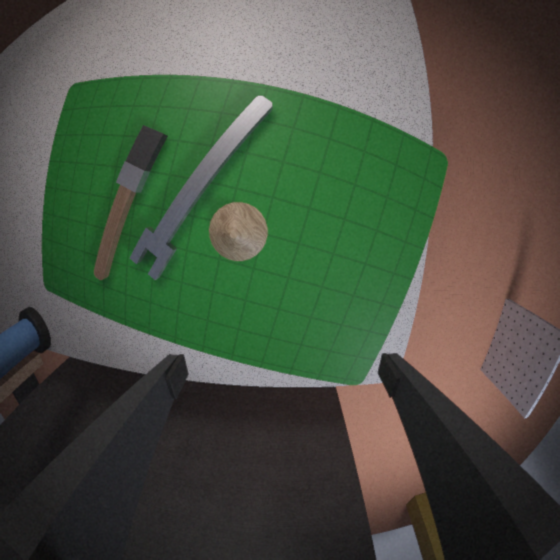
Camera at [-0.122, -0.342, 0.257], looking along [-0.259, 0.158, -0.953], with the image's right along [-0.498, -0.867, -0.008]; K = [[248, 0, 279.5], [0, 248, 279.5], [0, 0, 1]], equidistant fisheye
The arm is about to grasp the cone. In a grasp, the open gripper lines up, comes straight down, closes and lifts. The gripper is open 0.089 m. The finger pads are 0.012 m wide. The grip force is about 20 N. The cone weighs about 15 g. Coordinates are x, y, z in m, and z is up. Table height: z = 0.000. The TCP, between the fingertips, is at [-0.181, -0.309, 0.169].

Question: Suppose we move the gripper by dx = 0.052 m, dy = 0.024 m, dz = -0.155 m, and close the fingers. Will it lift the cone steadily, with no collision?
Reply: No
